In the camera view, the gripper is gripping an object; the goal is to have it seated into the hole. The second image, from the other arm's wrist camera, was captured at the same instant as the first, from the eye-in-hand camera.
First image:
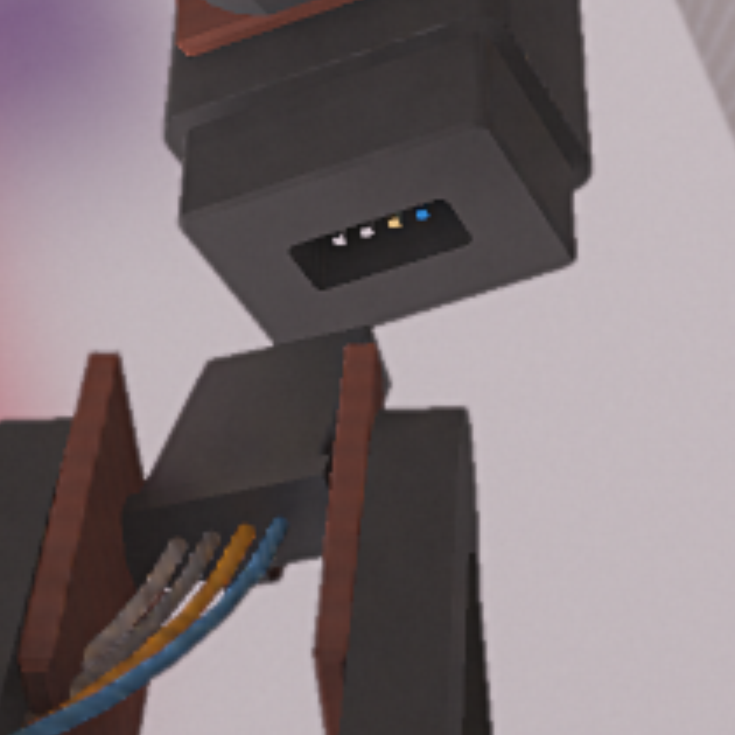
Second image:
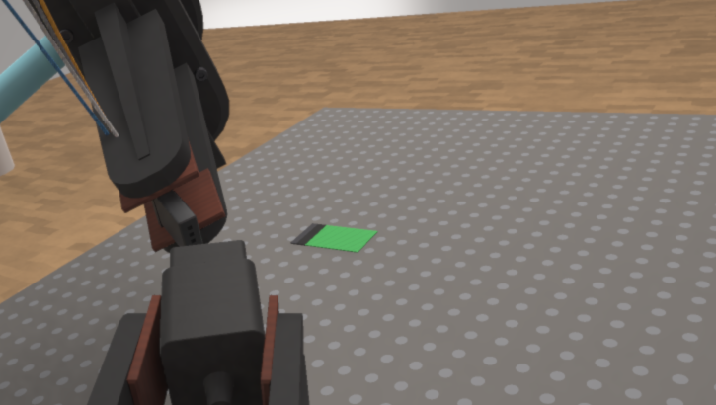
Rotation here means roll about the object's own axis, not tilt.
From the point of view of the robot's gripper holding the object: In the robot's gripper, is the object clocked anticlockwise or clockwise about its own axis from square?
Anticlockwise
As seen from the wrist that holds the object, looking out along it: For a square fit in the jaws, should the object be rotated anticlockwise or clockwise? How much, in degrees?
14 degrees clockwise
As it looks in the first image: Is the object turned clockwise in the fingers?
No
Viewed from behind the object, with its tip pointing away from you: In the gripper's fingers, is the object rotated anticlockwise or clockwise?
Anticlockwise
